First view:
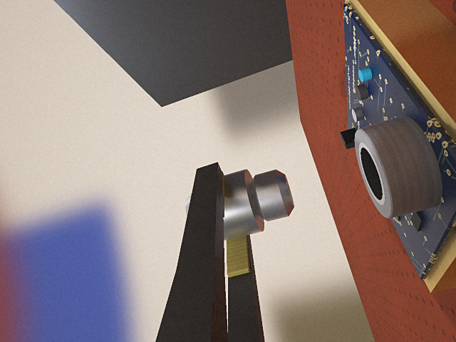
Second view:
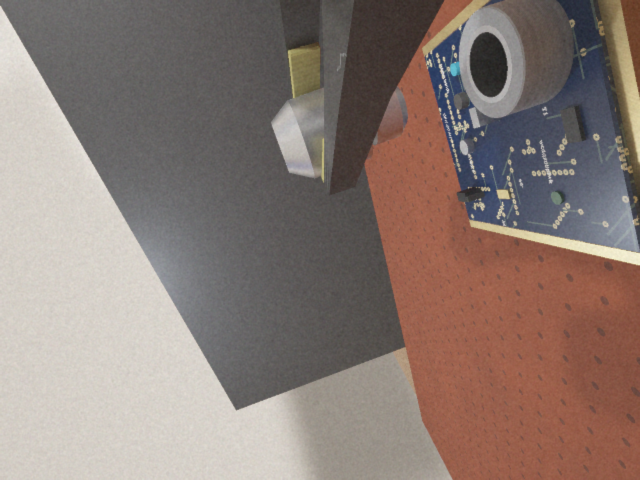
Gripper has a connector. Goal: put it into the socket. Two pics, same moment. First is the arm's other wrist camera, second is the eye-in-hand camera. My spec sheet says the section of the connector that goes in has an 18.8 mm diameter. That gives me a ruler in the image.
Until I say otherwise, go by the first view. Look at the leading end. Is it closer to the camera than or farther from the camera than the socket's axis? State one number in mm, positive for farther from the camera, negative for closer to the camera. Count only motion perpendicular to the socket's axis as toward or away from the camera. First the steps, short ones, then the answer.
The first view: leading end at (289, 190), socket at (371, 173)
The second view: leading end at (398, 105), socket at (487, 65)
Let g be the gap along the axis, d the offset away from the first view's camera, and s the offset downward in the first view
s ≈ -2.1 mm
In the first view it looks 29.3 mm out along the axis: 0.98 g + 0.22 d = 29.3
In the second view it looks 3.0 mm across the axis (down is positive): 0.91 d + 0.41 s = 3.0
Solving: g = 28.9 mm, d = 4.2 mm
So: 4.2
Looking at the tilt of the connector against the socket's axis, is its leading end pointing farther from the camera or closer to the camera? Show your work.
If it were straight, the connector would be seen about 91° from end-on
It's seen about 93° from end-on
Its back end leans 93 - 91 = 2° farther from the camera, so its leading end points closer to the camera
So: closer
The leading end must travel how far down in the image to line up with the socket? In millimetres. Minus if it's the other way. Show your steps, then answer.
Leading end at (289, 190), socket at (371, 173)
Gap along the axis ≈ 29.1 mm
Pushed straight in, it lands at (366, 168)
Its miss has a component of 5.9 px up in the image
Scale that way ≈ 2.79 px/mm
Offset = 5.9 / 2.79 = 2.1 mm
So: 2.1
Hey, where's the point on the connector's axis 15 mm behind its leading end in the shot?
(252, 200)
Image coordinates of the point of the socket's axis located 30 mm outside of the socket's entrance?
(288, 196)
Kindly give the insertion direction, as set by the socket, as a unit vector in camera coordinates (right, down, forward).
[0.94, -0.29, -0.18]
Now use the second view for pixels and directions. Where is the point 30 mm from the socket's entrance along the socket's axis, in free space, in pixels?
(398, 95)
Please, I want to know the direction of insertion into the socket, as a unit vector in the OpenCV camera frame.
[0.94, -0.33, 0.07]
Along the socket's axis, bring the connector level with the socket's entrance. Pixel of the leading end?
(482, 77)
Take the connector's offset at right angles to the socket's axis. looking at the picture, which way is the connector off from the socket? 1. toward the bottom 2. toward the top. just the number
1
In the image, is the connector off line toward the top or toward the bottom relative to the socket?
Toward the bottom
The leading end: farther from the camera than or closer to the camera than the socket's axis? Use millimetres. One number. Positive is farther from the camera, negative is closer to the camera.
3.7
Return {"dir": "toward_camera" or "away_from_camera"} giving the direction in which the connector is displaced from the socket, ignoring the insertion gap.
{"dir": "away_from_camera"}
